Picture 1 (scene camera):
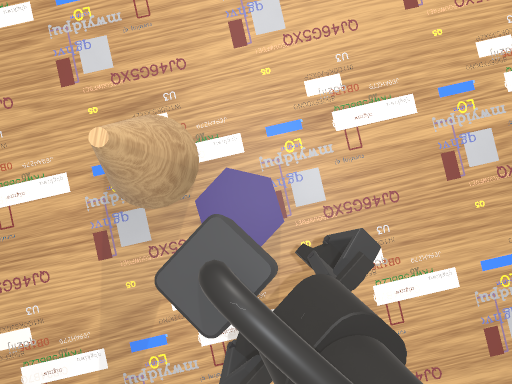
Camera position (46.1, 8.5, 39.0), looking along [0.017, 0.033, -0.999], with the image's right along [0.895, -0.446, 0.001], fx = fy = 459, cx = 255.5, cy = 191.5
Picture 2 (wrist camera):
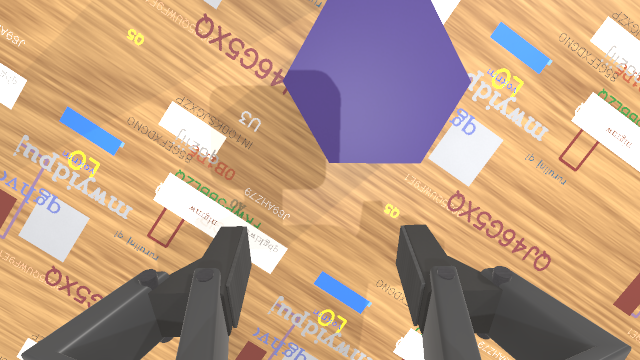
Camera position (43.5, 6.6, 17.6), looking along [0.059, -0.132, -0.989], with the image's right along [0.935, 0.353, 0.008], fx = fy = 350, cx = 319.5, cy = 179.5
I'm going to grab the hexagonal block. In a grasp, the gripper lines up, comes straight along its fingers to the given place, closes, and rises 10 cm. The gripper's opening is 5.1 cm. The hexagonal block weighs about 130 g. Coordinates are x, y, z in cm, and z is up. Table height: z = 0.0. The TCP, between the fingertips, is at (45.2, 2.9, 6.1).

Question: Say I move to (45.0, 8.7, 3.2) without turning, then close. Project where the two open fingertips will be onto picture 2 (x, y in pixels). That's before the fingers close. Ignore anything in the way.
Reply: (307, 93) and (433, 92)

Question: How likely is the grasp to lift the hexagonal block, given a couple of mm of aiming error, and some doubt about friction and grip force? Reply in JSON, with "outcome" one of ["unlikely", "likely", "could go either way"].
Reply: {"outcome": "unlikely"}

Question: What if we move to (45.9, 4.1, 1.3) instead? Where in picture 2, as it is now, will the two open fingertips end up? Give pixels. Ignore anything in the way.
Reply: (292, 196) and (399, 195)

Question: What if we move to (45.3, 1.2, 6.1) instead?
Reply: (237, 292) and (382, 291)
